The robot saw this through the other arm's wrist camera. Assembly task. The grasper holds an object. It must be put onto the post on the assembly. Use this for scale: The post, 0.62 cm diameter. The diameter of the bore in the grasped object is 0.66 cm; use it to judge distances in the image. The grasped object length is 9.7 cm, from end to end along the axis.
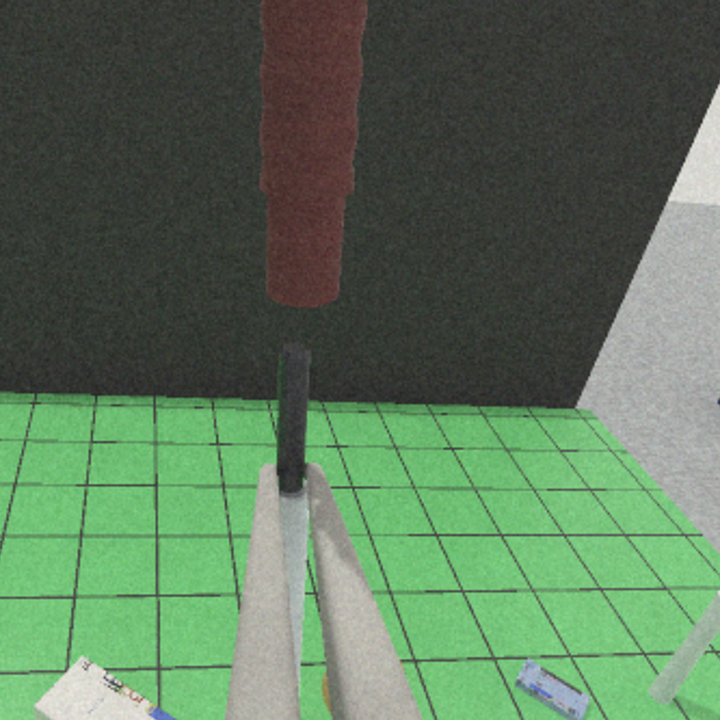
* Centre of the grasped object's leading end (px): [302, 292]
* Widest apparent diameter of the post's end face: 23 px
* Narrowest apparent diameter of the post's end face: 11 px
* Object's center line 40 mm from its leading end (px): [311, 54]
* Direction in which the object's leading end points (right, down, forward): [0.01, 0.87, 0.50]
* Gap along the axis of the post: 1.27 cm
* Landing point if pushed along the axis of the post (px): [299, 354]
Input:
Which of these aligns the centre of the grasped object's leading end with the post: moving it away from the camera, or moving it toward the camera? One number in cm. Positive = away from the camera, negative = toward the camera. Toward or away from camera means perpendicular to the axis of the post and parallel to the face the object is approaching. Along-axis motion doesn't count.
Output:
0.24
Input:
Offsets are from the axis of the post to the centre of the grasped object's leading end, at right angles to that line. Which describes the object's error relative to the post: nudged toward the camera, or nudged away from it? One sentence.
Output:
It's nudged toward the camera.
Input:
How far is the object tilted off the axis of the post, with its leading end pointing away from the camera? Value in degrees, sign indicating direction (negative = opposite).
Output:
0
